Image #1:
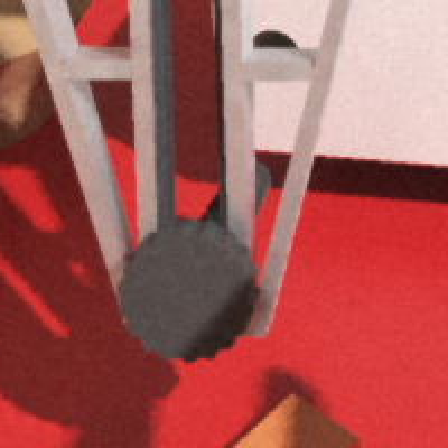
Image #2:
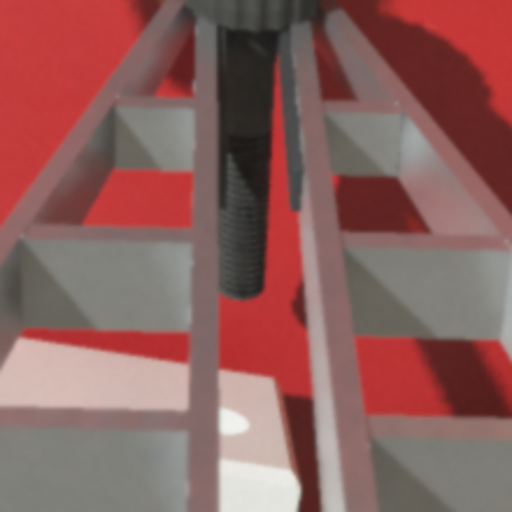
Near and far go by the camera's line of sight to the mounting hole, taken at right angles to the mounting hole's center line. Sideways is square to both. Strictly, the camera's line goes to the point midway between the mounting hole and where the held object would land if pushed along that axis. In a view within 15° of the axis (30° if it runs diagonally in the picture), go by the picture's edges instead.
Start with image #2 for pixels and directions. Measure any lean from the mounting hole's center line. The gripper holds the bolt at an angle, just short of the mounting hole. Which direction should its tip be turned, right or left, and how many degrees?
Left, 6 degrees

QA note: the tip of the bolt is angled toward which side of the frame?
Right

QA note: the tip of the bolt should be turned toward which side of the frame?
Left

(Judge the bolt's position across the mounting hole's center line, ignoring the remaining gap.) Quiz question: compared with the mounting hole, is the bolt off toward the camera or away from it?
Away from it

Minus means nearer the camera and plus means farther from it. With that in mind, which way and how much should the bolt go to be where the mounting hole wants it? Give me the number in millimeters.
-12.6 mm

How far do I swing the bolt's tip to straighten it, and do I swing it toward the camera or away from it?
20°, toward the camera

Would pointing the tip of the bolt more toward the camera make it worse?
No
